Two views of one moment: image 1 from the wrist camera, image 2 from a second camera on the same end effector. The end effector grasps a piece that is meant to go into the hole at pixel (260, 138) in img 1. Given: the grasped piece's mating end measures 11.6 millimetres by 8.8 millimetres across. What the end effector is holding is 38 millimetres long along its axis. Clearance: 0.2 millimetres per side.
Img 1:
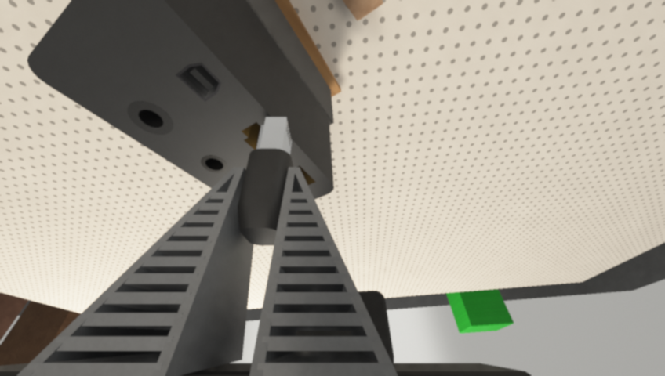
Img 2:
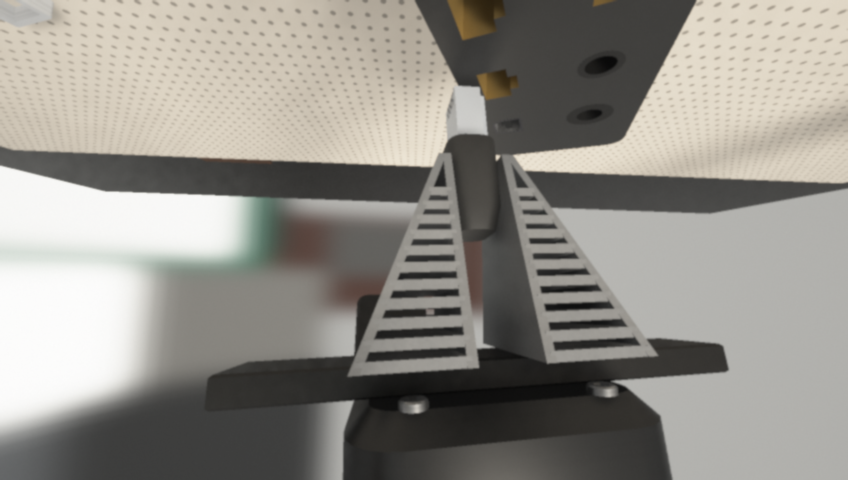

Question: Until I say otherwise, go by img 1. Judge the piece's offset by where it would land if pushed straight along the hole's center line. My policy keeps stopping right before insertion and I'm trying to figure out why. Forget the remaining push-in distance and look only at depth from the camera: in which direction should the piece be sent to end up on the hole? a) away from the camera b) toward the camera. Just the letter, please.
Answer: a

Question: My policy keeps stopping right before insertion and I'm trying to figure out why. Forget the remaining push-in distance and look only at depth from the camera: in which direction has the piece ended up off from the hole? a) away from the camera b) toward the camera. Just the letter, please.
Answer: b

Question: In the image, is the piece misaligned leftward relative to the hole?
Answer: No

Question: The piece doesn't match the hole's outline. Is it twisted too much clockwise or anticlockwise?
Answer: clockwise

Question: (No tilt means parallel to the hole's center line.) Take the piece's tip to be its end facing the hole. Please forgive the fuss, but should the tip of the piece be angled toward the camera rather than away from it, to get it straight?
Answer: No

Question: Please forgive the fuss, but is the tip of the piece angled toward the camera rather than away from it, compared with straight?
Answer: Yes
